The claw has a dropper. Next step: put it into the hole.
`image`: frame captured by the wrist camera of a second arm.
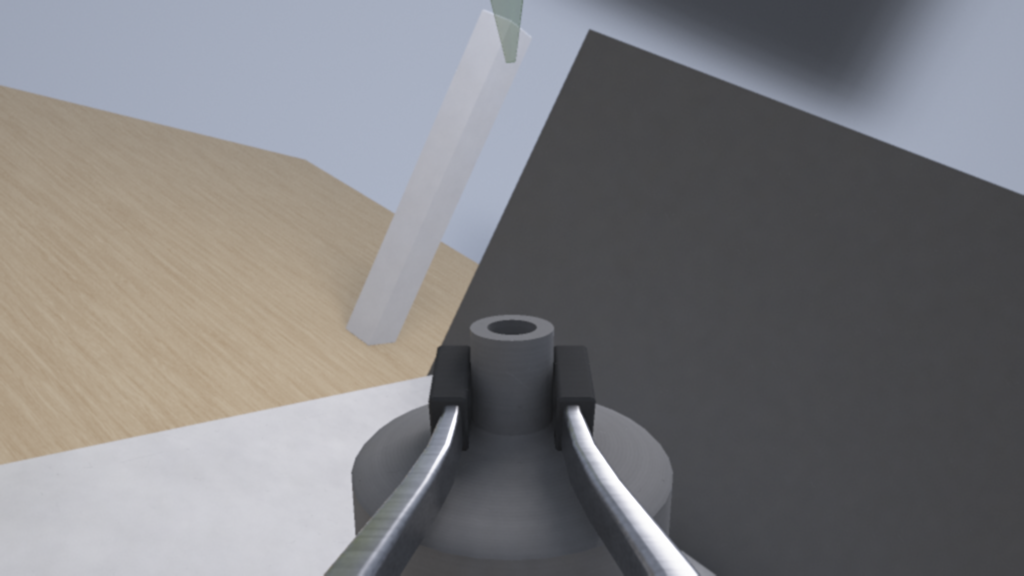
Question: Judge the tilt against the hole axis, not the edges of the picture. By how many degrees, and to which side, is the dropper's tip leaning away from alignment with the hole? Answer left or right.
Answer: 4 degrees, right
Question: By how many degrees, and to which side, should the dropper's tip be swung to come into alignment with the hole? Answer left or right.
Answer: 4 degrees, left
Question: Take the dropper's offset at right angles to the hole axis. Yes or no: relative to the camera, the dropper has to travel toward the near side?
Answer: Yes
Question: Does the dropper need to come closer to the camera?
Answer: Yes.
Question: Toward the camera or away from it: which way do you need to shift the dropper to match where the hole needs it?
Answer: Toward
